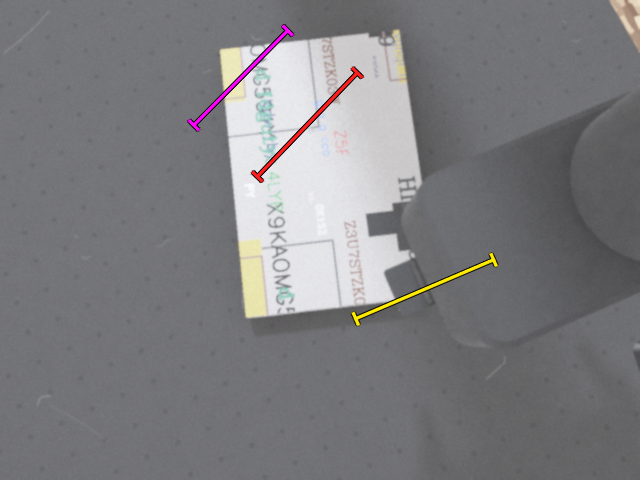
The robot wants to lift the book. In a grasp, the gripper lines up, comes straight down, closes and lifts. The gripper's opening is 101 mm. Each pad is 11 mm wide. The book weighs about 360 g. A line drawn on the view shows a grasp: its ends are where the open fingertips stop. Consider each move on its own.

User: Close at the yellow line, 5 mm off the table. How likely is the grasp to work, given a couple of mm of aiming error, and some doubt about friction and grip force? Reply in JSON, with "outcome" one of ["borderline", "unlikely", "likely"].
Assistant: {"outcome": "unlikely"}

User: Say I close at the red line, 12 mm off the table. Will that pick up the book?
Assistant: No

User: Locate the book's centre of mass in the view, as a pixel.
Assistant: (325, 172)
